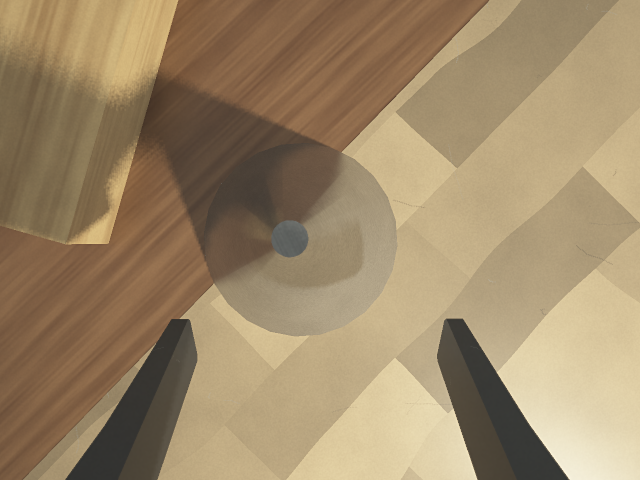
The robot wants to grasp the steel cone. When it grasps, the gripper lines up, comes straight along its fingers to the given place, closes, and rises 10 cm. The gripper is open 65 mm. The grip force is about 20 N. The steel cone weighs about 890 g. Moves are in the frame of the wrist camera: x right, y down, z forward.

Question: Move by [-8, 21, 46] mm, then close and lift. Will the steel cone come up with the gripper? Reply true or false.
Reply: false
